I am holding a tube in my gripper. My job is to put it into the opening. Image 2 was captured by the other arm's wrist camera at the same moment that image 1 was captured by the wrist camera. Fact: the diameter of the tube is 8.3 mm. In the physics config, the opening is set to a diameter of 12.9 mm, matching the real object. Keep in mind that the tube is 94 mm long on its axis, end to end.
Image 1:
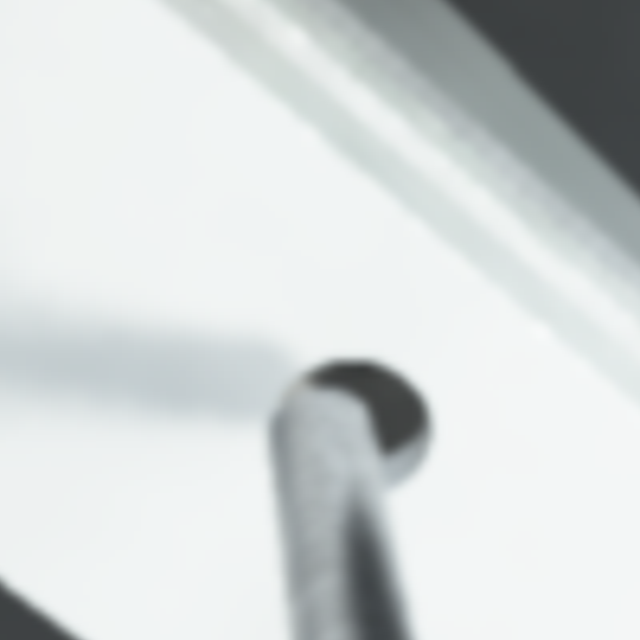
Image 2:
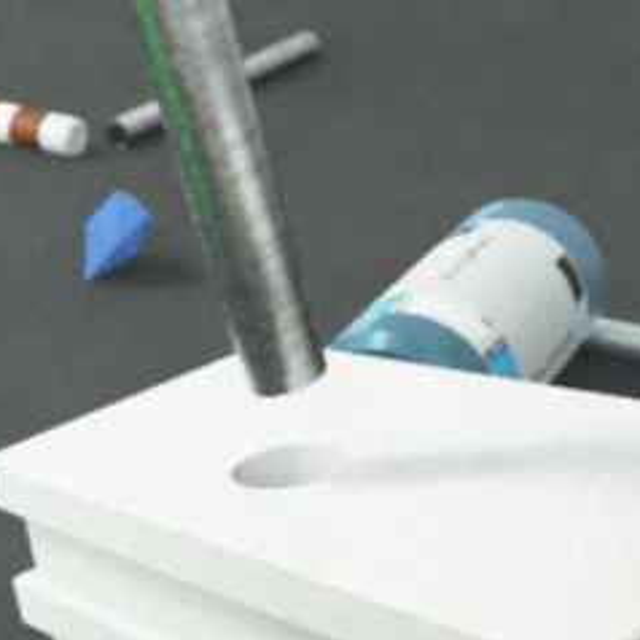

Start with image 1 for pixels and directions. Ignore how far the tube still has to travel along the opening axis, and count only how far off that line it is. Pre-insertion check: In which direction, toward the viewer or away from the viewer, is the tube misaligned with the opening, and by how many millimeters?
Toward the viewer, 4.9 mm

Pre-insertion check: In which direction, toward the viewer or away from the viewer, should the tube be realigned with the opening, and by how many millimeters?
Away from the viewer, 4.9 mm

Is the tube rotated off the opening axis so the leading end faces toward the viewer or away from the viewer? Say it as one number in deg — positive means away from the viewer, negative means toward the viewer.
8

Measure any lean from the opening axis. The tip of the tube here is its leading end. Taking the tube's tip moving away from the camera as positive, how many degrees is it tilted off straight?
8°

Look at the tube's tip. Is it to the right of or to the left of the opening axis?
left

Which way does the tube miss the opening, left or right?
left

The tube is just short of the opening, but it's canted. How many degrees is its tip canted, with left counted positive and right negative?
+6°
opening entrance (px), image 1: (353, 429)
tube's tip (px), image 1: (320, 440)
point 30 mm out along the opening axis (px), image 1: (335, 633)
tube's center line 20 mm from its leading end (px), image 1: (337, 545)
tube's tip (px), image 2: (287, 376)
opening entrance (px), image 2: (288, 465)
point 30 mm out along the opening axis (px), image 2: (246, 179)
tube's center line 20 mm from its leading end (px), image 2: (230, 184)
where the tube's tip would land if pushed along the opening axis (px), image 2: (302, 482)
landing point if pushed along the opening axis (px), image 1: (327, 371)

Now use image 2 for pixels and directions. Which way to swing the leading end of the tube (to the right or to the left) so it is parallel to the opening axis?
left

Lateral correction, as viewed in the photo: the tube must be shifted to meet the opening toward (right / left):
Left

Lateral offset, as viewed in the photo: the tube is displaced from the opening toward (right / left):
Right
